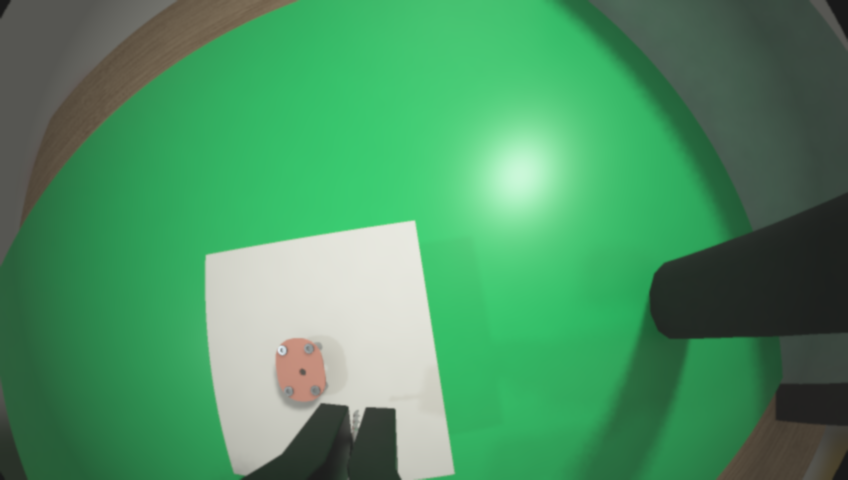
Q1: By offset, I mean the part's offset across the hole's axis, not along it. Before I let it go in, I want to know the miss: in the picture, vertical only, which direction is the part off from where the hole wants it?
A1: Down
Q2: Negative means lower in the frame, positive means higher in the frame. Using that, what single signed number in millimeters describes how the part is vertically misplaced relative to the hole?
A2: -15.1 mm
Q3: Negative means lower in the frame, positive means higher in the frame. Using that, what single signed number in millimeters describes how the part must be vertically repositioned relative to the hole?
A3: +15.1 mm
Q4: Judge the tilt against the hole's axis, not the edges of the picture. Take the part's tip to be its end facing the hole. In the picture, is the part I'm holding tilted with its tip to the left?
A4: Yes
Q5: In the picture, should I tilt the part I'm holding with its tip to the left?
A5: No
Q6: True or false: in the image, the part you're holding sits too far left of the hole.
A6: False
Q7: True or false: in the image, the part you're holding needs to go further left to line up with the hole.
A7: True
